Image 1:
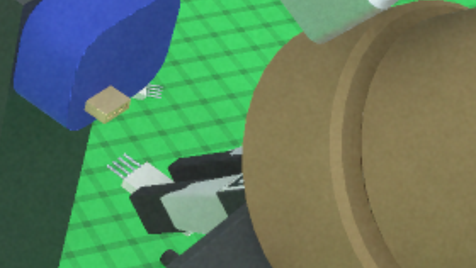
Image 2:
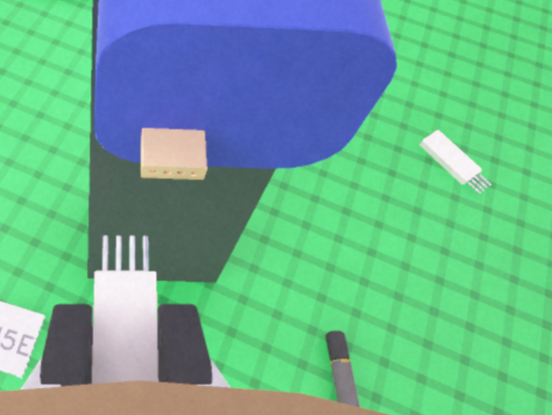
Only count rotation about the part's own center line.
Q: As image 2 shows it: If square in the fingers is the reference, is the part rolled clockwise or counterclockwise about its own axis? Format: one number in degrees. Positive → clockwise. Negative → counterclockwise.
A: 0
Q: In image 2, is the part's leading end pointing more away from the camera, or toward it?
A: Away
